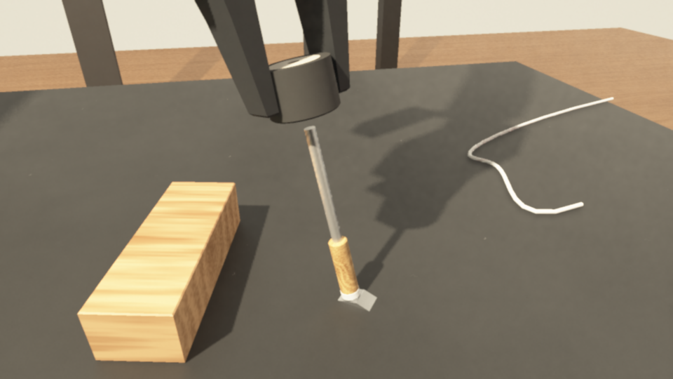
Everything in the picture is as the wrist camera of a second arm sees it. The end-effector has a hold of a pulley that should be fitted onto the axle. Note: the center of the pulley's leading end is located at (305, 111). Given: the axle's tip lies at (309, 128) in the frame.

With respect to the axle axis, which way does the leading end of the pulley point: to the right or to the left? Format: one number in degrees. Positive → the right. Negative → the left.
0
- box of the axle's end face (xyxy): [303, 126, 315, 130]
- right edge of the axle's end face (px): (315, 126)
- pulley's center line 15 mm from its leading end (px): (296, 77)
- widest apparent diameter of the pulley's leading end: 72 px
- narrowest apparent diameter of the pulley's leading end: 17 px
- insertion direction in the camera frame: [0.21, 0.89, 0.40]
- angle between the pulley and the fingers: 2°
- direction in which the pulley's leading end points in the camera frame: [0.21, 0.89, 0.40]
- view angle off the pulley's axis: 77°
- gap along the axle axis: 7.3 mm
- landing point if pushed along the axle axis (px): (309, 128)
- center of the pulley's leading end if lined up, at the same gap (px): (305, 111)
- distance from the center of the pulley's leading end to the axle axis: 0.1 mm
